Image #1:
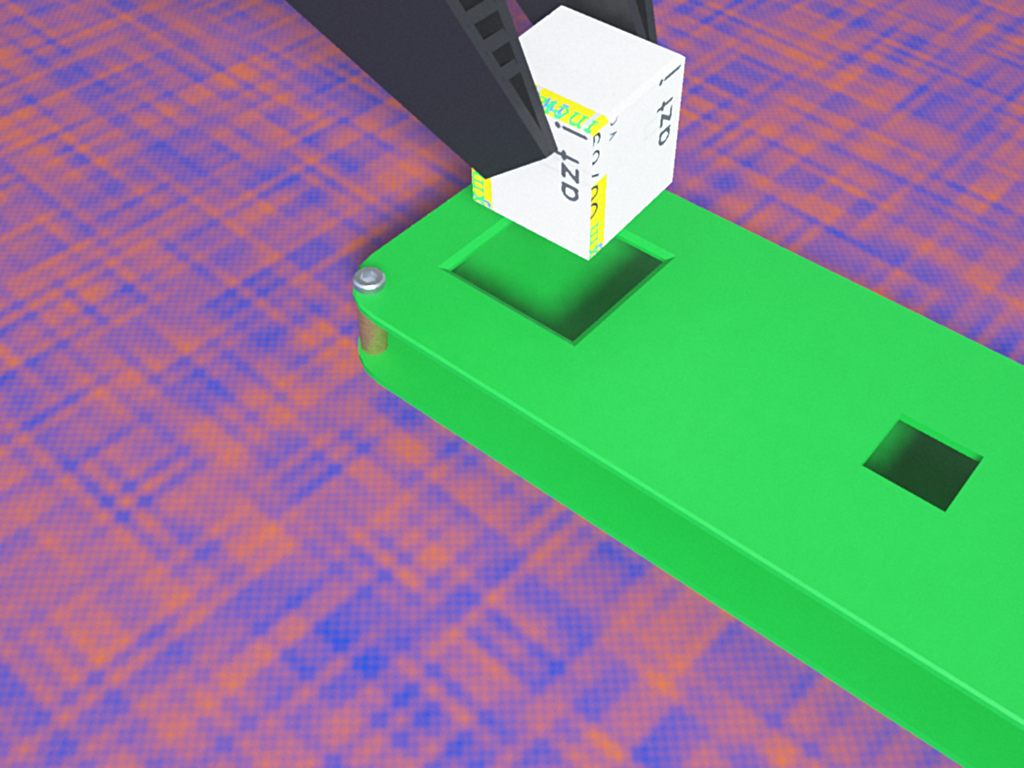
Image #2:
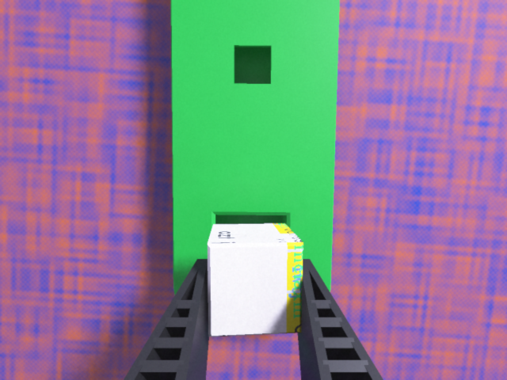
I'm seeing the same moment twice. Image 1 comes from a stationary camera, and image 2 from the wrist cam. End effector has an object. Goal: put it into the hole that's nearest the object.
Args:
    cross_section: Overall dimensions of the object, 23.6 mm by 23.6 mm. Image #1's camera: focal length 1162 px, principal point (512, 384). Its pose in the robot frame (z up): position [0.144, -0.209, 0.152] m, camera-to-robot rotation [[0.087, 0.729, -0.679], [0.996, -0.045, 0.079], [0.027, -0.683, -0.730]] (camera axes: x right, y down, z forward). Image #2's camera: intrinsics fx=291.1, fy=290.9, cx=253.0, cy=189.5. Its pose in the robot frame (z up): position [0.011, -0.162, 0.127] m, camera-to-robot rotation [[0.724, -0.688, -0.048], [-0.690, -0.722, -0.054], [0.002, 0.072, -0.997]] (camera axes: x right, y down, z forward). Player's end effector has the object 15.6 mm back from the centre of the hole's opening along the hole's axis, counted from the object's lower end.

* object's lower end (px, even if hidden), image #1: (573, 194)
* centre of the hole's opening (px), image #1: (558, 261)
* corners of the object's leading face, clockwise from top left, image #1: (480, 202), (560, 135), (665, 185), (587, 258)
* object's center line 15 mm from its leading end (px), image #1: (574, 121)
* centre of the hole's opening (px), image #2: (250, 250)
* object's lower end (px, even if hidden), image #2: (249, 258)
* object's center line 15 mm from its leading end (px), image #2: (252, 274)
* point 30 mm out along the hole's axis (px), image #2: (249, 280)
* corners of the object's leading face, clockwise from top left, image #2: (215, 226), (282, 225), (281, 289), (216, 291)
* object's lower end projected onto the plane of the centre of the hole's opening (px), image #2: (249, 246)
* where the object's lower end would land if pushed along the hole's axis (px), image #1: (567, 264)
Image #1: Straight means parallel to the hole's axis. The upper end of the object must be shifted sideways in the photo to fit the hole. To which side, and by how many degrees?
Right, 3°
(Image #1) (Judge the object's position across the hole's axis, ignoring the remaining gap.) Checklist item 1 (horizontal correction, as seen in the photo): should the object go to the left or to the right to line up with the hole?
Left
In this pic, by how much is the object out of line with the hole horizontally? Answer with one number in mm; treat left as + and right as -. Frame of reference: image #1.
-1.7 mm
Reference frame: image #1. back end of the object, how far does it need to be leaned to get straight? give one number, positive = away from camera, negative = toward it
+4°
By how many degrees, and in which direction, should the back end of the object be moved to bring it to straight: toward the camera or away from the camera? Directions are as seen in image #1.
4°, away from the camera
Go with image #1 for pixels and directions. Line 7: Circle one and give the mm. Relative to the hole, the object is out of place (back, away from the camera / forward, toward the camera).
Forward, toward the camera, 0.7 mm
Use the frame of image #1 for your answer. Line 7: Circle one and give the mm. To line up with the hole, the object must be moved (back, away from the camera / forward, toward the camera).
Back, away from the camera, 0.7 mm
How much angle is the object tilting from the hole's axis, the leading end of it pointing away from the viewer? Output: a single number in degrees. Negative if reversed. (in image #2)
0
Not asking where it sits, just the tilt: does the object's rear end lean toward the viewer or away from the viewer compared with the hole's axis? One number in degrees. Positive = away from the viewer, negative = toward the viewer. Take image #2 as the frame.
0
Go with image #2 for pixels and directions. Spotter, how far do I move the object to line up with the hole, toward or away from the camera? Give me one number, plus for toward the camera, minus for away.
-1.8 mm
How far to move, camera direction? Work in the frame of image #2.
1.8 mm away from the camera.
